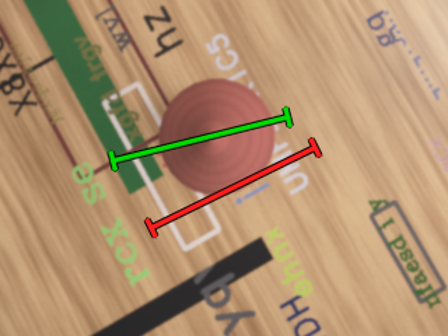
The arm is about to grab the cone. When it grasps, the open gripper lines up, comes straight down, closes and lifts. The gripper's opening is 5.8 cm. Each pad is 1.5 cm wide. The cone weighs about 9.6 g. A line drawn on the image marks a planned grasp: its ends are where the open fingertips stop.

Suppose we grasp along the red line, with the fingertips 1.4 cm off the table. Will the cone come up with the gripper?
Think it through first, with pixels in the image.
Open fingertips: [151, 227] and [315, 147]
Way in: clear.
Between the pads: nothing. They close 0.1 cm to the side of it.
Answer: No
